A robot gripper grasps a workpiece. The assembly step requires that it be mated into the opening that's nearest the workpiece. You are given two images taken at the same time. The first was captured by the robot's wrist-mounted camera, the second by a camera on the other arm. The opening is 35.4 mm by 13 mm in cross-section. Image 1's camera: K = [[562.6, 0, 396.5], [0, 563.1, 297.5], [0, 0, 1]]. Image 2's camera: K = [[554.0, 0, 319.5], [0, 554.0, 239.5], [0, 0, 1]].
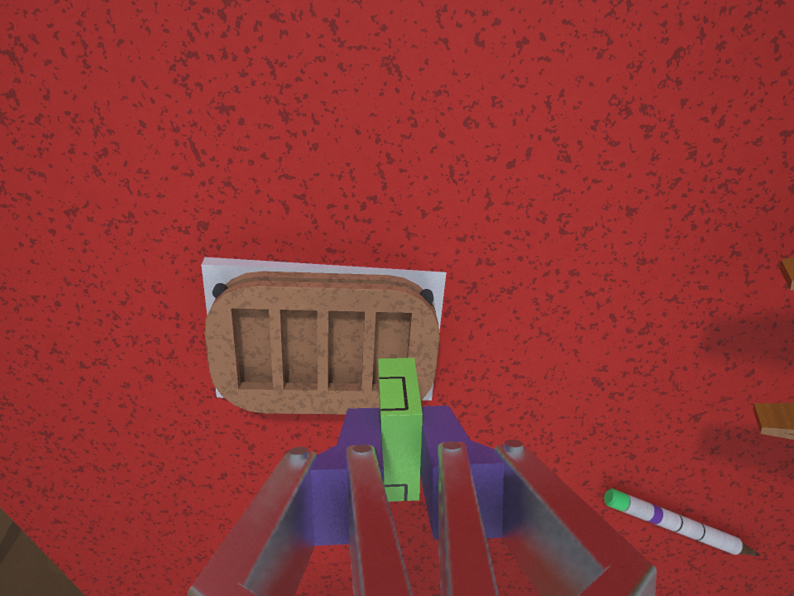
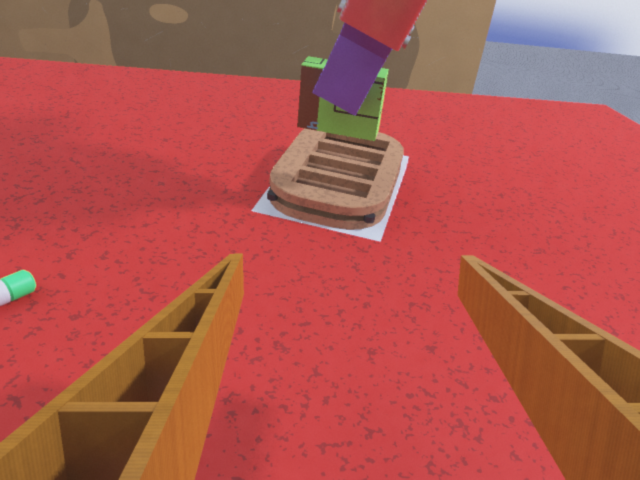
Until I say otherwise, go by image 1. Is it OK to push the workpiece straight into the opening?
Not yet. Twist the workpiece 3° clockwise, as seen from its tail end. Then push it straight in.
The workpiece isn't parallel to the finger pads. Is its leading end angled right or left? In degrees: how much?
0°
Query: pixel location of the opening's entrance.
(391, 353)
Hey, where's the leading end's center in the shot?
(396, 400)
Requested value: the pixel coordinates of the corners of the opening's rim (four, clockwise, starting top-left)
(375, 311), (412, 312), (405, 391), (371, 391)
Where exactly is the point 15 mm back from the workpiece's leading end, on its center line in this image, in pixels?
(398, 431)
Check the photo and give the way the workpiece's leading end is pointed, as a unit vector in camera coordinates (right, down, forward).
[-0.06, -0.48, 0.87]
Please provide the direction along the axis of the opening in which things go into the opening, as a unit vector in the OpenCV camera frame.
[-0.06, -0.48, 0.88]
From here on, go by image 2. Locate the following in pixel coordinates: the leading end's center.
(338, 128)
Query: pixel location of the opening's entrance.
(331, 183)
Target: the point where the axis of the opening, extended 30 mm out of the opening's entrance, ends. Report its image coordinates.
(339, 122)
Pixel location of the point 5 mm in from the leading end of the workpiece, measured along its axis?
(339, 118)
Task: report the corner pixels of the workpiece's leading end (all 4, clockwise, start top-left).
(303, 117), (378, 130), (374, 141), (296, 127)
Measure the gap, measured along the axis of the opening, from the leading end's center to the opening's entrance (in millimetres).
27.0 mm
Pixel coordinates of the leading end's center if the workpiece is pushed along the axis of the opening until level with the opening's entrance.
(331, 183)
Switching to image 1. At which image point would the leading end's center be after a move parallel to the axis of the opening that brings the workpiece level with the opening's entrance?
(392, 353)
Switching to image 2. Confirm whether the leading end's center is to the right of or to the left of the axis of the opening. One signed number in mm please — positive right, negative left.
-0.2
